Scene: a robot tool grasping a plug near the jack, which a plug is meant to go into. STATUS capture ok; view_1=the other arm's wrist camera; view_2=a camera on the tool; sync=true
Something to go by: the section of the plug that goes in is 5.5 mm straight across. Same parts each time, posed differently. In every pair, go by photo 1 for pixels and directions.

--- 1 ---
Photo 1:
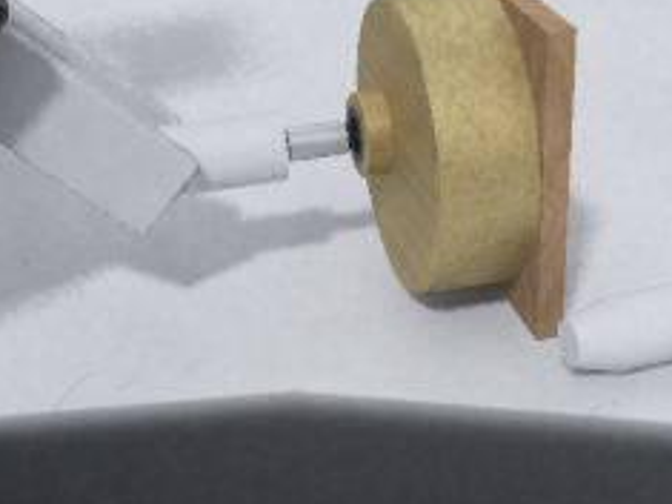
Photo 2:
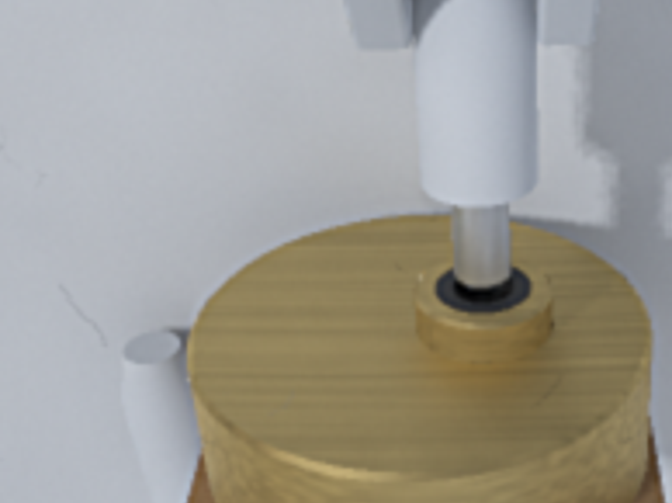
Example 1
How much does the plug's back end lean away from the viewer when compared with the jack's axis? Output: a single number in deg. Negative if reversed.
0.0
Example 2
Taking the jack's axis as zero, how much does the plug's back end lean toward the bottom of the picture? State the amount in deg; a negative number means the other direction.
0.0
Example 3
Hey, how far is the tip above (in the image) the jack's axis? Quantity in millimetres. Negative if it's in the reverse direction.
0
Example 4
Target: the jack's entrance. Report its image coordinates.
(355, 135)

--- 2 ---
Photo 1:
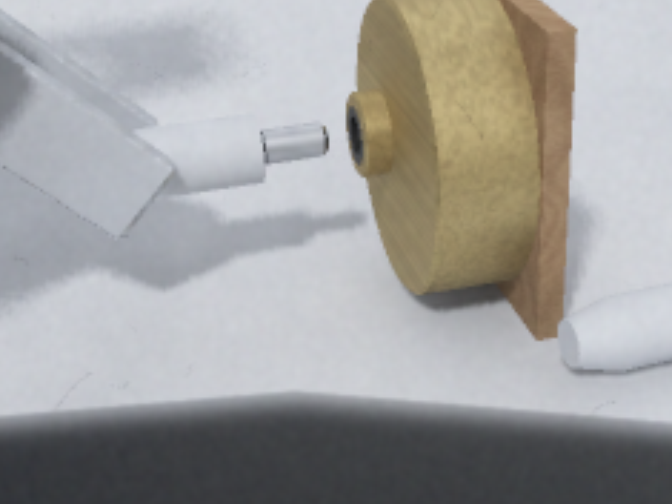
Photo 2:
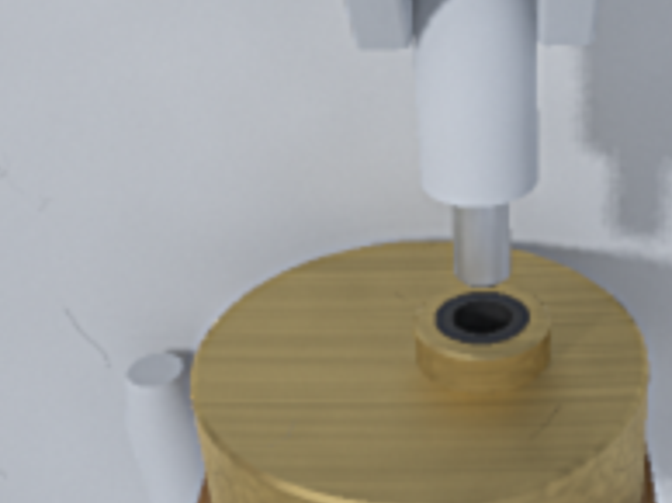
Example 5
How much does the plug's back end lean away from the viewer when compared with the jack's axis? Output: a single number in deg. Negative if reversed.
+0.1
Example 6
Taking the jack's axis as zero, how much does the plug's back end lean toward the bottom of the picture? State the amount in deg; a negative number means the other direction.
+0.3
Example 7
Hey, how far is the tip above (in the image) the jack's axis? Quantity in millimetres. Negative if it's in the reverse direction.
0
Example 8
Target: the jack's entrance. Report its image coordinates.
(355, 135)

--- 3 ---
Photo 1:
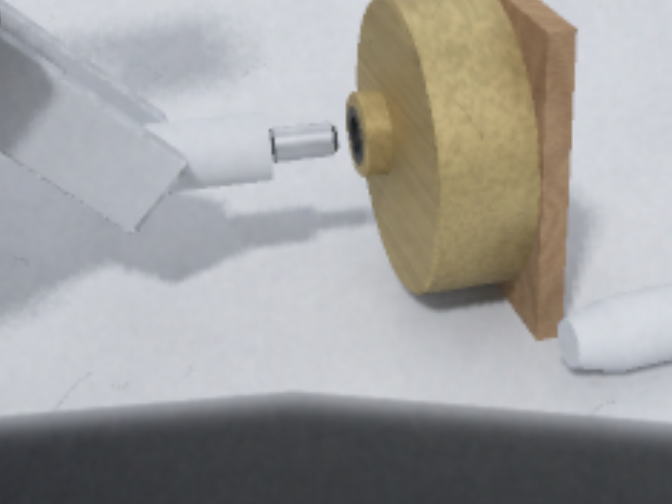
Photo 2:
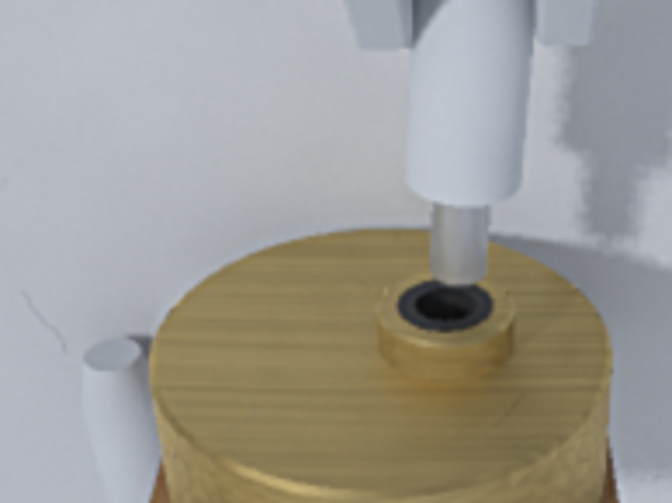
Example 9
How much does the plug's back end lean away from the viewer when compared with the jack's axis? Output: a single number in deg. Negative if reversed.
+2.8
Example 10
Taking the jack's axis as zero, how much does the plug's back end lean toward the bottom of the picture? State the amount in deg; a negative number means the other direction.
-1.5
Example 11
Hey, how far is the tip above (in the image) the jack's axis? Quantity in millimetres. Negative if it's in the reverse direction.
0
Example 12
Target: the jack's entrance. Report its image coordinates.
(355, 135)

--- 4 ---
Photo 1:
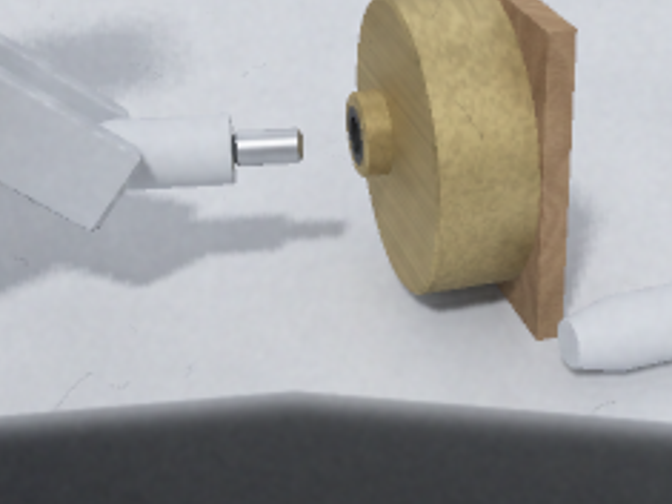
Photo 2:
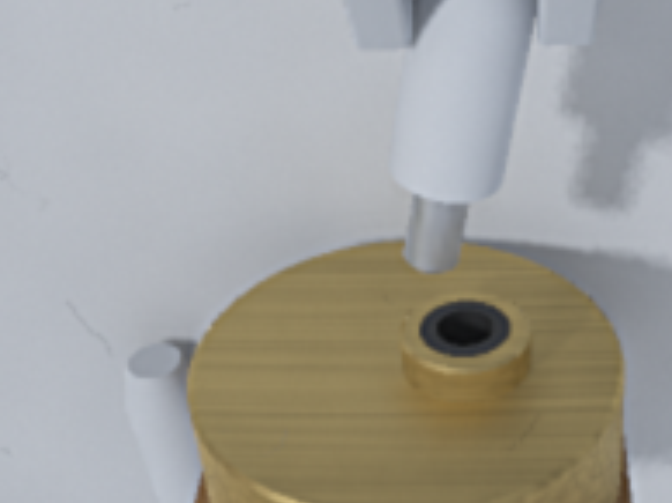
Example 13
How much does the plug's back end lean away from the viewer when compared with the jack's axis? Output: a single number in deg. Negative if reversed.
+9.7
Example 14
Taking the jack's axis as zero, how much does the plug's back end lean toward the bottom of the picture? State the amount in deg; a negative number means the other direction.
-4.8
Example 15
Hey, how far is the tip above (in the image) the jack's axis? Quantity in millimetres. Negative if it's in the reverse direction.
0
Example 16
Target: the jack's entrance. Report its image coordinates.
(355, 135)
